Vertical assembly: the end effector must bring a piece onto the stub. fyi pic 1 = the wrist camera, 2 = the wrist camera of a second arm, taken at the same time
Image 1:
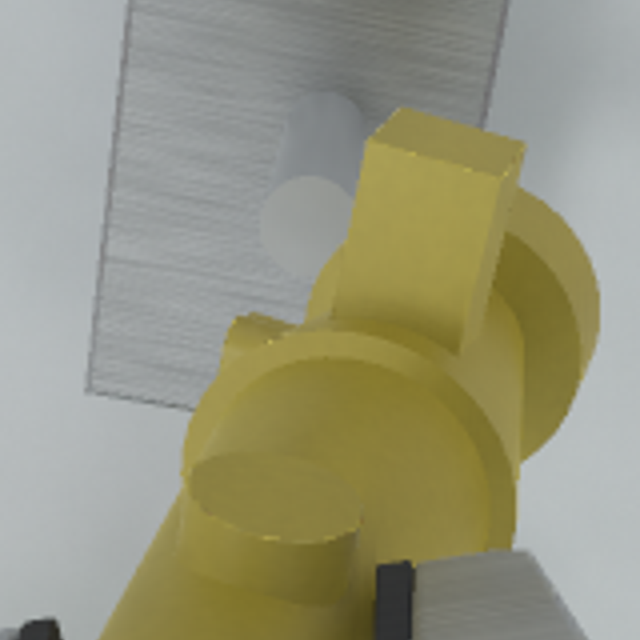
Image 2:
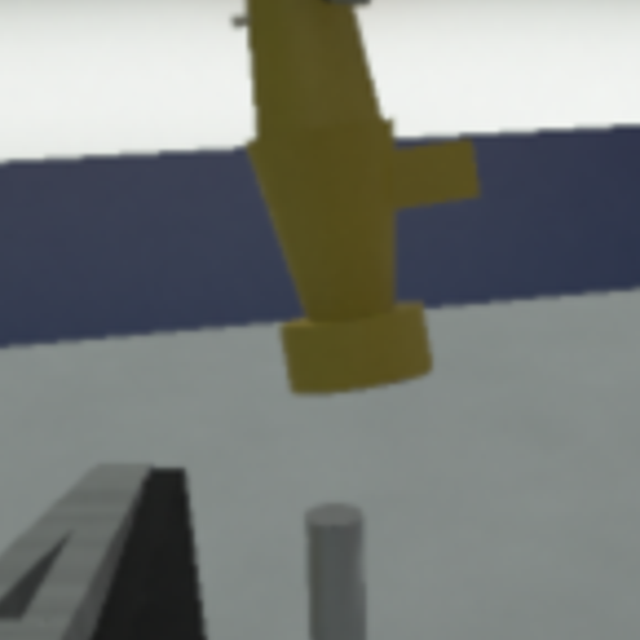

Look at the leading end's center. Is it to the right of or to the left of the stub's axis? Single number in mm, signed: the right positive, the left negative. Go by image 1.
13
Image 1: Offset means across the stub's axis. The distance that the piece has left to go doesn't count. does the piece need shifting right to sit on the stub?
no
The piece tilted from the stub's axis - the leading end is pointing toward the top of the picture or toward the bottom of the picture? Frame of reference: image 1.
up
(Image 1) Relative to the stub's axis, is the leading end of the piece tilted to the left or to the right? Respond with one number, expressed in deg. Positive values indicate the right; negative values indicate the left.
14.0
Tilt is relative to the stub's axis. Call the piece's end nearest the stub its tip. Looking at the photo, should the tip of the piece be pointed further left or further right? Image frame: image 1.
It should be pointed further left.
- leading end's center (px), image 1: [468, 307]
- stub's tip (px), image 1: [310, 227]
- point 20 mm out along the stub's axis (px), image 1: [300, 288]
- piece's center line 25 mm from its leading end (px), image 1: [390, 428]
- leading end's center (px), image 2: [362, 381]
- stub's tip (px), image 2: [333, 514]
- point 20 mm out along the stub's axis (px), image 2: [329, 395]
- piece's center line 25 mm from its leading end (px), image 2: [333, 209]
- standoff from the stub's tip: 26 mm
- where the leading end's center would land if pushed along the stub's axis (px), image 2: [367, 545]
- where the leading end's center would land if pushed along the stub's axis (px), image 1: [457, 224]
